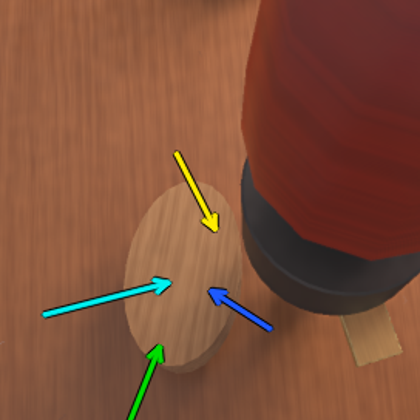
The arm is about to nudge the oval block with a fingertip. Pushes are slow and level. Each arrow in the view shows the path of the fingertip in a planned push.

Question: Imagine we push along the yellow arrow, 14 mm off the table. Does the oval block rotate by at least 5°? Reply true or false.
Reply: true
